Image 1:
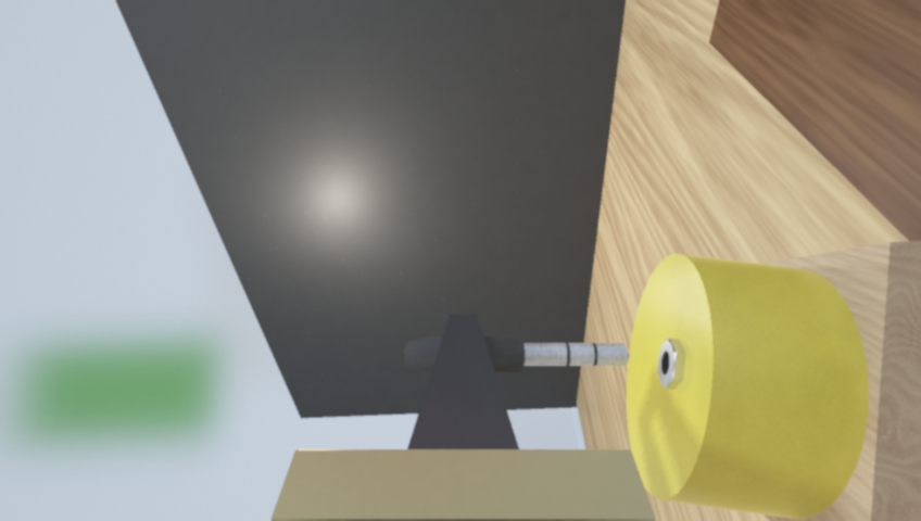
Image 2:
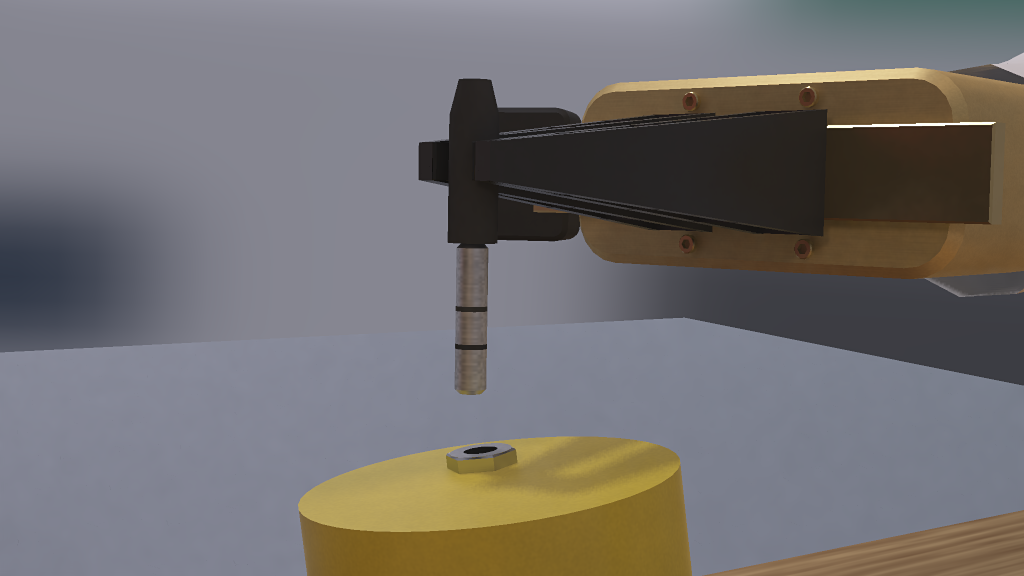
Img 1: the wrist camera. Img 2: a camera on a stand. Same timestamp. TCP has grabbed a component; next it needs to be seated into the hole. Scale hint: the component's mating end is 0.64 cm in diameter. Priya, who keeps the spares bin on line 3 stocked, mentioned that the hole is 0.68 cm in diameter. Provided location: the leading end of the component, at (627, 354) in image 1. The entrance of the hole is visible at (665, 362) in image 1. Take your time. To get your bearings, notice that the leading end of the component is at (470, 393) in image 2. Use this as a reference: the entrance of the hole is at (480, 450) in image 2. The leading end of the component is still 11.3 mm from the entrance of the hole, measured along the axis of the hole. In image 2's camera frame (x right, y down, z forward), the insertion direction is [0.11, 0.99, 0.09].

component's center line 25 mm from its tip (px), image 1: (538, 354)
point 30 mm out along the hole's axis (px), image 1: (559, 349)
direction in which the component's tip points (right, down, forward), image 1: [1.00, 0.00, 0.00]
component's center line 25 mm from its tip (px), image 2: (472, 268)
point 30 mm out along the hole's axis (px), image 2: (463, 301)
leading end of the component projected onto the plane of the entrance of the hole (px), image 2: (476, 448)
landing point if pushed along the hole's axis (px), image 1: (668, 359)
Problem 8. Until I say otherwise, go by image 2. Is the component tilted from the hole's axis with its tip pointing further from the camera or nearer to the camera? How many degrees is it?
1 degree nearer
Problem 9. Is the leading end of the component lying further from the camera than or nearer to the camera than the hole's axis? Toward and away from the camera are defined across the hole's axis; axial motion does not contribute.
further
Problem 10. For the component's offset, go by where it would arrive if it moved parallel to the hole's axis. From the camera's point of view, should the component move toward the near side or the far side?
Toward the near side.
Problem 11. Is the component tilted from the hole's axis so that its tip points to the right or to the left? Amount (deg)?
8 degrees left
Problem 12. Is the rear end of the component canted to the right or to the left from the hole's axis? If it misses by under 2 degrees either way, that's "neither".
right
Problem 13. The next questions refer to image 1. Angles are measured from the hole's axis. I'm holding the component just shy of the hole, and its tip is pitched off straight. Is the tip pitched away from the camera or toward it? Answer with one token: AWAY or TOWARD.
AWAY
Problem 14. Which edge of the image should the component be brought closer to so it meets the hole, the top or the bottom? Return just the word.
bottom
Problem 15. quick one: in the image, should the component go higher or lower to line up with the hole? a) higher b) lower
b
